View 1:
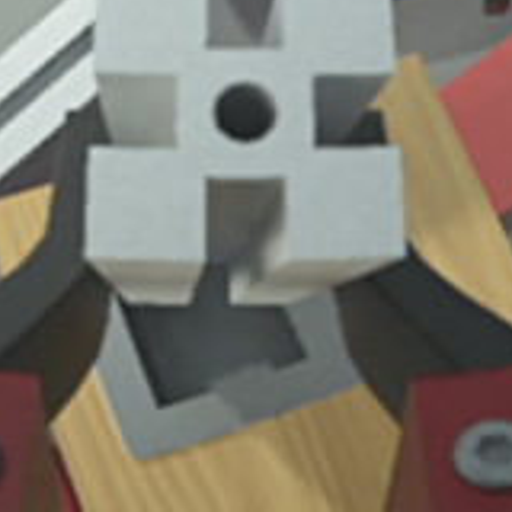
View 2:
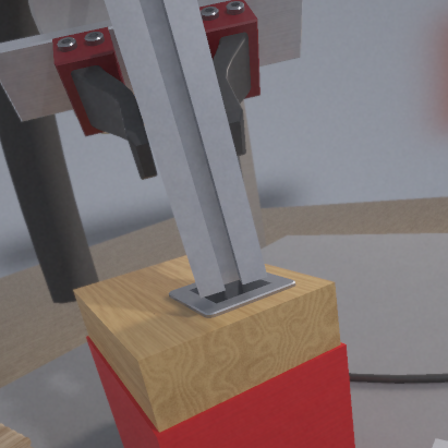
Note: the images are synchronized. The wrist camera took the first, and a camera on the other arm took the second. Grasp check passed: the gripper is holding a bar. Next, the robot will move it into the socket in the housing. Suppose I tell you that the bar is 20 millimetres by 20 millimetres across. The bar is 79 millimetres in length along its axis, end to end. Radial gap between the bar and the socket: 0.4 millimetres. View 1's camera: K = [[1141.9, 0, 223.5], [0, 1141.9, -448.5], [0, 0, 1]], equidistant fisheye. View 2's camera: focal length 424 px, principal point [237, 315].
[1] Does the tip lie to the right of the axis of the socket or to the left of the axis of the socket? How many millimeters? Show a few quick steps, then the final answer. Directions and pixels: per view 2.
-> Tip at [228, 278], socket at [229, 286]
Gap along the axis ≈ 6.3 mm
Pushed straight in, it lands at [232, 297]
Its miss has a component of 1.2 px to the right
Scale that way ≈ 3.09 px/mm
Offset = 1.2 / 3.09 = 0.4 mm
So: 0.4 mm right

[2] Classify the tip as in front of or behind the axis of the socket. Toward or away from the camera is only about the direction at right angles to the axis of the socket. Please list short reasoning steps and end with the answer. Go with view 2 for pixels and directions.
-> Tip at [228, 278], socket at [229, 286]
Gap along the axis ≈ 6.3 mm
Pushed straight in, it lands at [232, 297]
Its miss has a component of 11.4 px toward the viewer
Scale that way ≈ 1.0 px/mm
Offset = 11.4 / 1.0 = 11.4 mm
So: in front

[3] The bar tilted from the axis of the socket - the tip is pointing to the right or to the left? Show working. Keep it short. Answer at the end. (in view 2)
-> Tip at [228, 278]
50 mm back along its center line: [177, 102]
If it were straight, that would be at [194, 98]
The difference has a component of 17.2 px to the left
At about 3.82 px/mm, that's 17.2 / 3.82 = 4.5 mm
Its tail end leans asin(4.5 / 50) = 5° that way, so its tip points to the right
So: right

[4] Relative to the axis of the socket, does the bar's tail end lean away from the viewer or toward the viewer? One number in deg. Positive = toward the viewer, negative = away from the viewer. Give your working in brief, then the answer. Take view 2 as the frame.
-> If it were straight, the bar would be seen about 73° from end-on
It's seen about 74° from end-on
Its tail end leans 74 - 73 = 1° away from the viewer, so its tip points toward the viewer
So: -1

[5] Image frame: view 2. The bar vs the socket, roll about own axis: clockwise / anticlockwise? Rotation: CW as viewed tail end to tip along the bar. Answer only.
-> clockwise
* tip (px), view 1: [209, 230]
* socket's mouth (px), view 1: [205, 315]
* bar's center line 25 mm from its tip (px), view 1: [216, 207]
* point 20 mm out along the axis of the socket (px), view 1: [195, 308]
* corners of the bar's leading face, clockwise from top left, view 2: [194, 280], [253, 261], [267, 276], [200, 298]
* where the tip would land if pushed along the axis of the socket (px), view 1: [211, 235]

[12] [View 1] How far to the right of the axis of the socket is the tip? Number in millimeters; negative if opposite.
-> +0.8

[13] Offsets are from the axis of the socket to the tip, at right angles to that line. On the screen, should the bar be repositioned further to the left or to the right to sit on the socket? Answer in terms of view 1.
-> It should be repositioned further to the left.
